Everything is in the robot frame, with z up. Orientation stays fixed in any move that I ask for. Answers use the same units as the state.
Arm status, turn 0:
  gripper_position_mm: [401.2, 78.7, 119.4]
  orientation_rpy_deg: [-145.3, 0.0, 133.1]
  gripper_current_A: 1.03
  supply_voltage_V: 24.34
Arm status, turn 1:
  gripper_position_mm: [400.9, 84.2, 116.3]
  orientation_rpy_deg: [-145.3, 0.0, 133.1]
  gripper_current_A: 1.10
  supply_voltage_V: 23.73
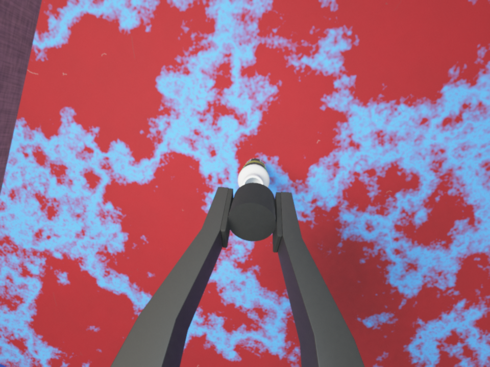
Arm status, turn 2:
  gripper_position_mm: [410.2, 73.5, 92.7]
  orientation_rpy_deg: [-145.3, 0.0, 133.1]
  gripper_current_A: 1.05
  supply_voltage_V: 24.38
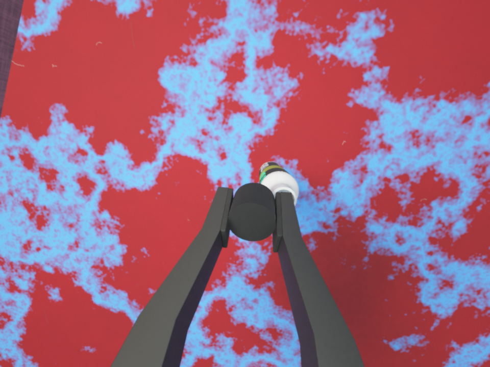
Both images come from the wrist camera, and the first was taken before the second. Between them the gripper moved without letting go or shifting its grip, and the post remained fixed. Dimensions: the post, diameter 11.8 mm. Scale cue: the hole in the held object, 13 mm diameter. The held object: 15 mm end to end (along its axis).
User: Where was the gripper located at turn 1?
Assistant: [400.9, 84.2, 116.3]

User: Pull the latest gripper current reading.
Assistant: 1.05 A

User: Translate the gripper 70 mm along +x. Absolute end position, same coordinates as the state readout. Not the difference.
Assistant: [480.2, 73.5, 92.7]
